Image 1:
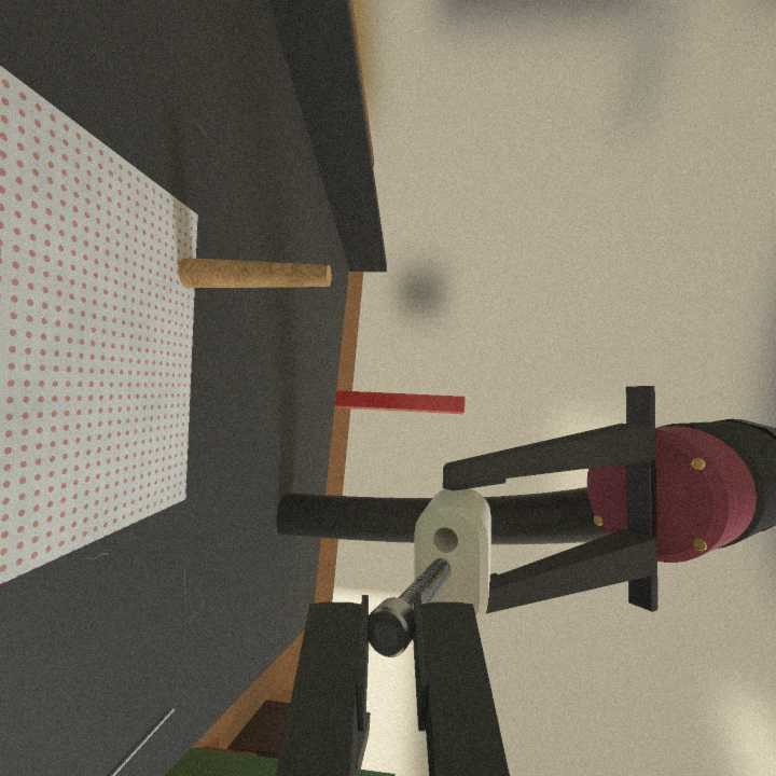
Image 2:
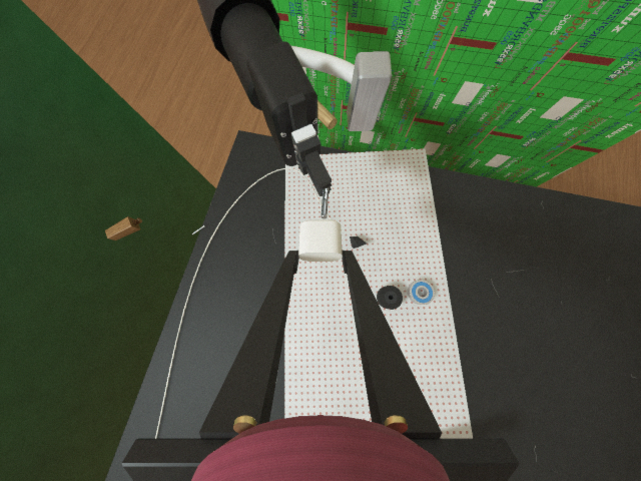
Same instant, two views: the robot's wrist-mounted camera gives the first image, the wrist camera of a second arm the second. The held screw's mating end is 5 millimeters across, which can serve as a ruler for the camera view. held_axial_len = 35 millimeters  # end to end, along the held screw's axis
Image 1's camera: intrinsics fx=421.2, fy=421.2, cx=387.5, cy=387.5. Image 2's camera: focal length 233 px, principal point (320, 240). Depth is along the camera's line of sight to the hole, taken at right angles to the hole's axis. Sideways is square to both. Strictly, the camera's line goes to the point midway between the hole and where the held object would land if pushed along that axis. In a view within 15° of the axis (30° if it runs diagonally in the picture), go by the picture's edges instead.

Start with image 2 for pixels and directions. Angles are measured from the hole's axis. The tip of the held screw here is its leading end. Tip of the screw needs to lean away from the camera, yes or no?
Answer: Yes

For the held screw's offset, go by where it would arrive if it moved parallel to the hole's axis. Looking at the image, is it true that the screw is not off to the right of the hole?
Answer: Yes

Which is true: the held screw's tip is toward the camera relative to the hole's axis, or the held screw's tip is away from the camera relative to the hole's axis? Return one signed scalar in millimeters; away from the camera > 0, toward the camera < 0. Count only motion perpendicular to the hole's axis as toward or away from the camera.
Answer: -0.2
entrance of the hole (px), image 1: (445, 540)
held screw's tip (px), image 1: (441, 568)
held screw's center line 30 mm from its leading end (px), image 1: (397, 619)
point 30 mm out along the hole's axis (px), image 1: (424, 590)
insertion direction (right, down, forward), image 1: [0.26, 0.04, 0.96]
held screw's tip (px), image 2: (323, 217)
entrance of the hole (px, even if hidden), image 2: (329, 225)
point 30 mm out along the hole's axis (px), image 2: (329, 193)
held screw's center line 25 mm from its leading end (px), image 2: (325, 193)
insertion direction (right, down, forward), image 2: [0.00, 0.91, -0.41]
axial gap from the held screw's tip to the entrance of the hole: 7.0 mm
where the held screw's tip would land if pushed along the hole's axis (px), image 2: (323, 225)
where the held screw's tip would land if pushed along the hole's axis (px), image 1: (445, 558)
